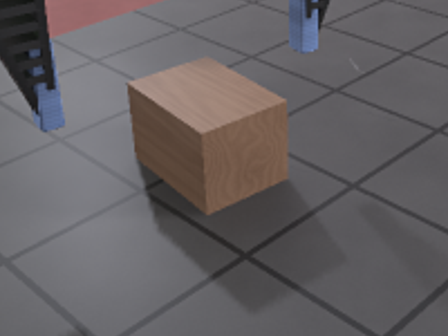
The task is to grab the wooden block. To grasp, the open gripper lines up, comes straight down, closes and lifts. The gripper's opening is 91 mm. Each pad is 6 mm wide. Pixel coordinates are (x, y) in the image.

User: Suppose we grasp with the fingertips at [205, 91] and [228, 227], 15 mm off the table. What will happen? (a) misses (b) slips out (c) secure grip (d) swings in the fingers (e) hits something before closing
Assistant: c
